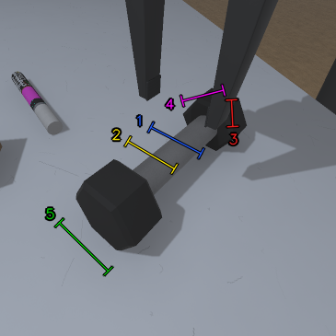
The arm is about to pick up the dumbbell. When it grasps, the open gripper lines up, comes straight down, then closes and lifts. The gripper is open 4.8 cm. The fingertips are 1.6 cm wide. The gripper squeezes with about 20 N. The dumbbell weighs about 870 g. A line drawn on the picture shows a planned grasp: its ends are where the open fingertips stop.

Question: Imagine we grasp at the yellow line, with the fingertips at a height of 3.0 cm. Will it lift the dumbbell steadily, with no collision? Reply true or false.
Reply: false
